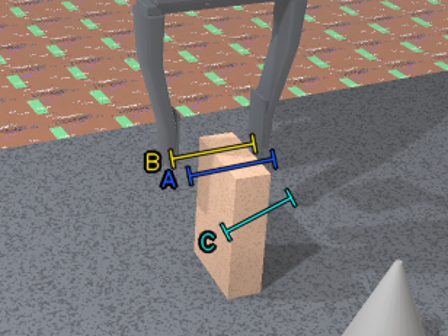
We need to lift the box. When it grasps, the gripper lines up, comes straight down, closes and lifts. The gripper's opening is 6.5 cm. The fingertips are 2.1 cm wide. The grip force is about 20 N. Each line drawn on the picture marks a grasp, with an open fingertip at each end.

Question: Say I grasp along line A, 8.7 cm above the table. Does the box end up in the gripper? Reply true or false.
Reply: true
